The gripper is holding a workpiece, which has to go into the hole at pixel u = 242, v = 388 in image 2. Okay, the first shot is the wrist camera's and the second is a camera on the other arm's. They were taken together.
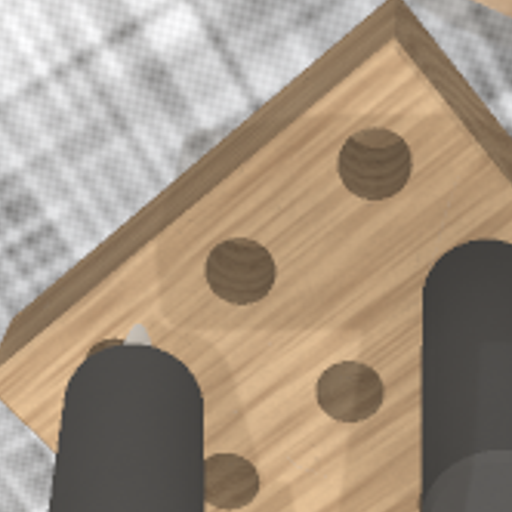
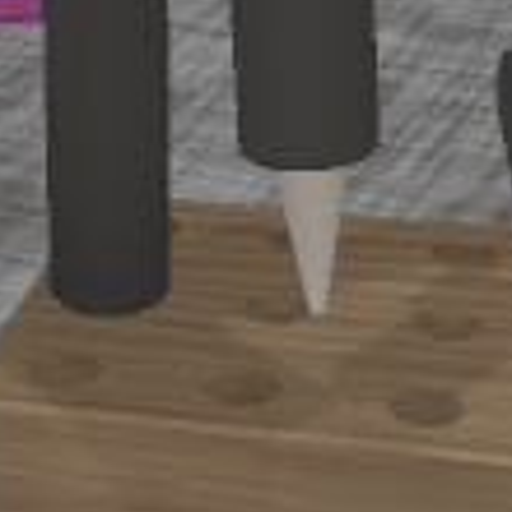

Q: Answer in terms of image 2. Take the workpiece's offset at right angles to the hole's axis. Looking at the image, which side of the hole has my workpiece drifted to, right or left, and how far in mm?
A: Right, 9.8 mm
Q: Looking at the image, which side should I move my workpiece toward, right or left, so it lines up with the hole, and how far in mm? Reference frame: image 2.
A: Left, 9.8 mm
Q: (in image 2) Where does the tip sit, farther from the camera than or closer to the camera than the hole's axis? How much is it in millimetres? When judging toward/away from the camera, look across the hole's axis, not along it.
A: Closer, 8.5 mm
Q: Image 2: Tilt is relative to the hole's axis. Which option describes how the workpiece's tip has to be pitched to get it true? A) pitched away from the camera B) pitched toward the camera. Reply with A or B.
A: A
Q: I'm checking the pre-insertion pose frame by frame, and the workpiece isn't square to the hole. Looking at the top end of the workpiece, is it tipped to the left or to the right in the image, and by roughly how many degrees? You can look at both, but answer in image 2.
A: To the left, about 4°
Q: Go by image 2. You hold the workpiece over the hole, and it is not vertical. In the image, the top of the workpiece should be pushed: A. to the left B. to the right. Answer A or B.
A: B
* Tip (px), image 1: (138, 330)
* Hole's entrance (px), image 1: (240, 271)
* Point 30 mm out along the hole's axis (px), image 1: (219, 363)
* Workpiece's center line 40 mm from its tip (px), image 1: (129, 476)
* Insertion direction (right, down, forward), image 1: [0.08, -0.58, 0.81]
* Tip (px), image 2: (318, 311)
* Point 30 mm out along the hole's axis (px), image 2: (244, 187)
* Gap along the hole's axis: 16.2 mm
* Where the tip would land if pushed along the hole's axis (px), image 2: (315, 420)
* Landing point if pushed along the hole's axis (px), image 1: (154, 283)
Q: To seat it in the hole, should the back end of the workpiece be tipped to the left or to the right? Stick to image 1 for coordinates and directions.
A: left
